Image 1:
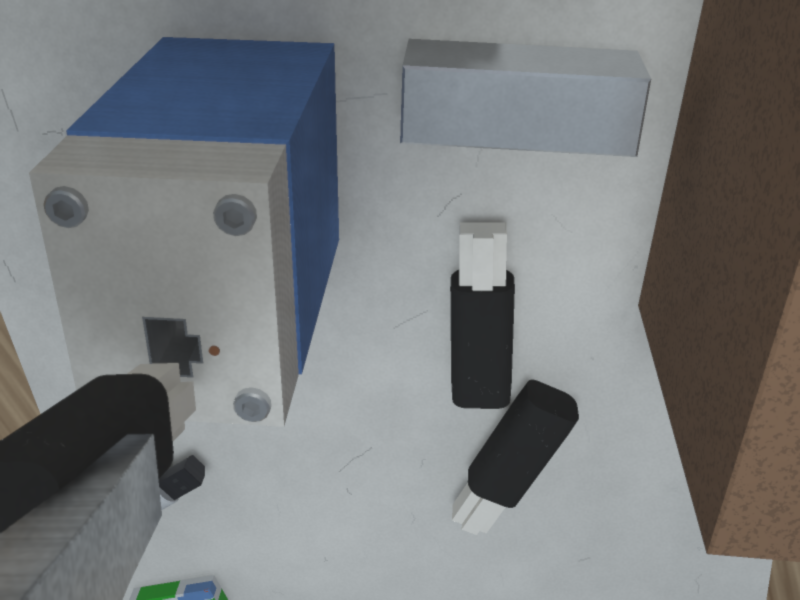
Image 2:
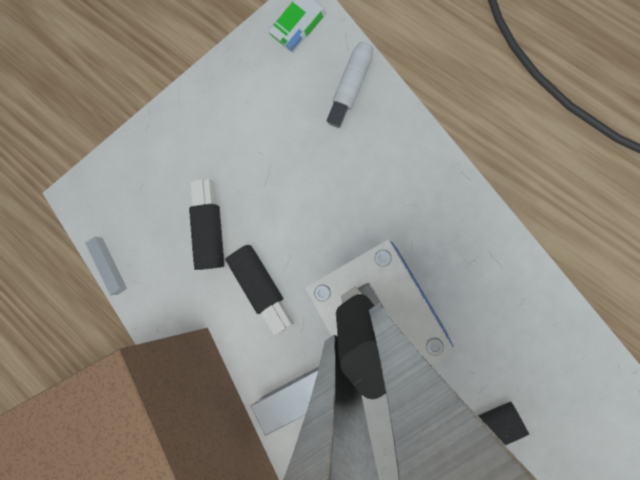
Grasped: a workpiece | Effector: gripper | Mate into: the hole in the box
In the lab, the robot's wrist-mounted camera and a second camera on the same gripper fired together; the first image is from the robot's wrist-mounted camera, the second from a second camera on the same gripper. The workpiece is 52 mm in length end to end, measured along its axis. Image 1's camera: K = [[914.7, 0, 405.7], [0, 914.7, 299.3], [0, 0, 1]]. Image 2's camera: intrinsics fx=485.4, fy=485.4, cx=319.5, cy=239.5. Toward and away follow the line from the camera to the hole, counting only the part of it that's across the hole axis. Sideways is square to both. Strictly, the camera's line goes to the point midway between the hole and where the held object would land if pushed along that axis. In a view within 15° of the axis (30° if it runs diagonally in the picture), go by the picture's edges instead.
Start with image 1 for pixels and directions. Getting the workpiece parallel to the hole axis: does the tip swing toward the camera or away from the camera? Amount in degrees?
toward, 18°

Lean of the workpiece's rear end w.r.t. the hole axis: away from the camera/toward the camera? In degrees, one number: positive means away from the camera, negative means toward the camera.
-18

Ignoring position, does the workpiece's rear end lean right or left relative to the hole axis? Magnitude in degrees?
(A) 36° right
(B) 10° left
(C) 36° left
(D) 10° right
B

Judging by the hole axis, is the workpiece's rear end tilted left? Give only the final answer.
yes

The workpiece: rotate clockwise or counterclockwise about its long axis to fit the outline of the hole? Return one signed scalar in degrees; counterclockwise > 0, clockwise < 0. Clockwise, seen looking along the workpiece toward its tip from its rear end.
-5

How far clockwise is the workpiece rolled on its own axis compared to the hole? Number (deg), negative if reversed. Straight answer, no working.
-5
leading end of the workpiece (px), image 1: [163, 396]
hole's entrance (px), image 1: [168, 347]
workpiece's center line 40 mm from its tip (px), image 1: [57, 488]
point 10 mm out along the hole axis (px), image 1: [151, 381]
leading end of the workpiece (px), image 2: [357, 302]
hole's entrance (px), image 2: [368, 299]
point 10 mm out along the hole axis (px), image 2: [365, 301]
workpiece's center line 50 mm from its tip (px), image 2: [370, 367]
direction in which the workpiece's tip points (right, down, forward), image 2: [0.00, -0.23, 0.97]
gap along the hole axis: 12.5 mm
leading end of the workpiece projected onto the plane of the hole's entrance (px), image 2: [361, 300]
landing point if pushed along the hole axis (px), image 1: [183, 353]

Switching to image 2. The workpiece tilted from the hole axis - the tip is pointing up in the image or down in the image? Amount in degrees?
up, 18°

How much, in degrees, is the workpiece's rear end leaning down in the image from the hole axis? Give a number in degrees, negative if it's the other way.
18
